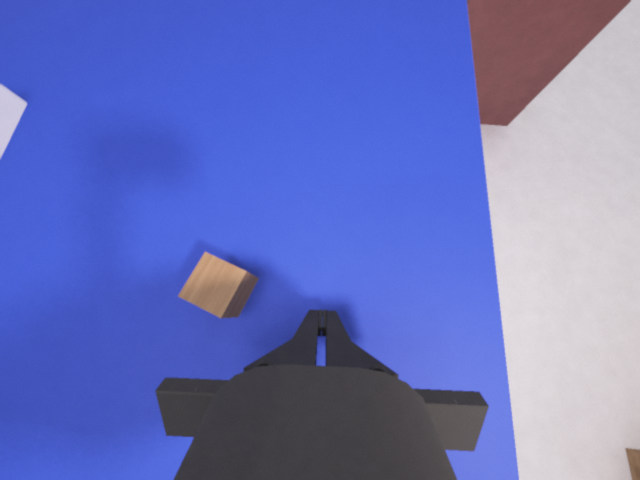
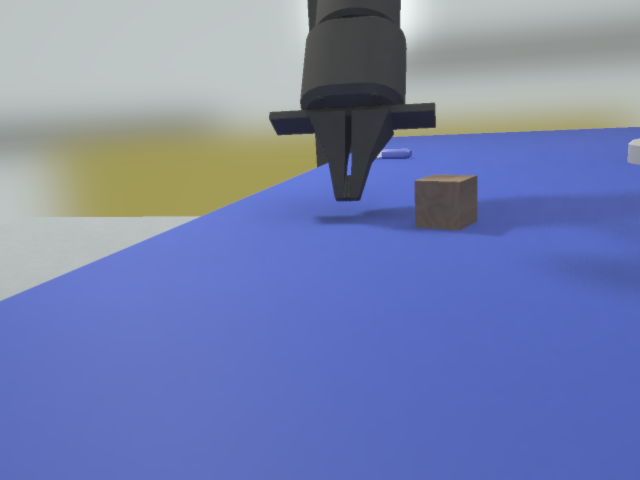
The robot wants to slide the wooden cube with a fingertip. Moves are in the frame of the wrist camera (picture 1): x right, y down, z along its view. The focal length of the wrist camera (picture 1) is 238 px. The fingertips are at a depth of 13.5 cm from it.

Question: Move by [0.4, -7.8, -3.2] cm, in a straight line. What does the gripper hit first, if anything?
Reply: Nothing
